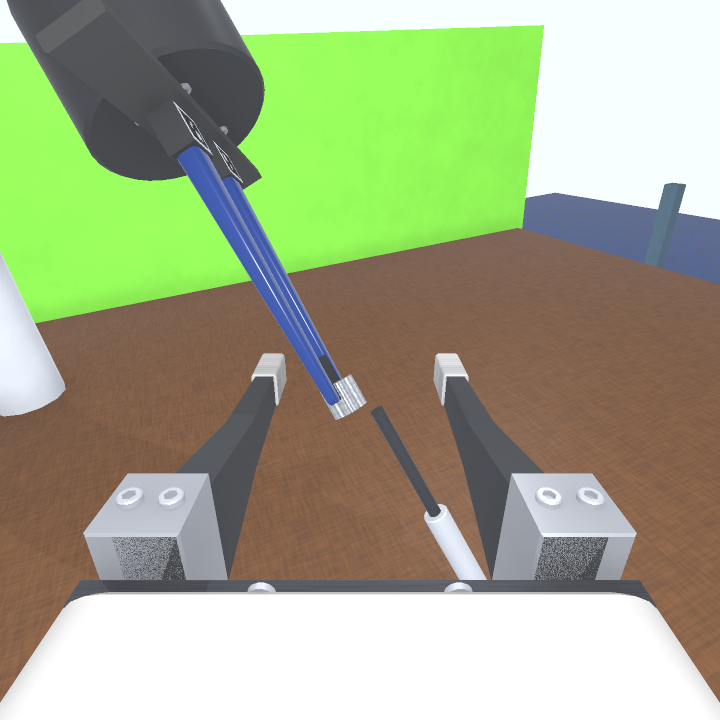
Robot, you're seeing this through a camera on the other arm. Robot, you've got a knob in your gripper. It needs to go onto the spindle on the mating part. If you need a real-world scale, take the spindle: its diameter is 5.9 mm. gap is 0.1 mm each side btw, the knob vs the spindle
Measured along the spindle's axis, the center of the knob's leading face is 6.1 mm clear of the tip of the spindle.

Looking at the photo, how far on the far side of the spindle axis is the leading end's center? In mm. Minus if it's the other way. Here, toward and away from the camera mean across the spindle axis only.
-1

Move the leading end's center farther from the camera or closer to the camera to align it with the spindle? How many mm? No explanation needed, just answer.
farther, 1 mm

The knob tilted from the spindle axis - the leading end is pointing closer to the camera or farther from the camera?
closer

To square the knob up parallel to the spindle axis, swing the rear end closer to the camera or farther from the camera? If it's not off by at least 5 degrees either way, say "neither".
closer

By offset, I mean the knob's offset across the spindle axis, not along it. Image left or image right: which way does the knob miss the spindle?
Image left

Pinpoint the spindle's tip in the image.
(376, 410)

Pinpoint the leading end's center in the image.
(351, 410)

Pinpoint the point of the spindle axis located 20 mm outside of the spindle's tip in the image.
(354, 370)

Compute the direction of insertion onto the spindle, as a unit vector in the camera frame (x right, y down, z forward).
[0.47, 0.84, 0.26]

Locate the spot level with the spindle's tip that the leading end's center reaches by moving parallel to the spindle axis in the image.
(358, 422)

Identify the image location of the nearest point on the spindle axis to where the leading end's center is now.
(370, 398)
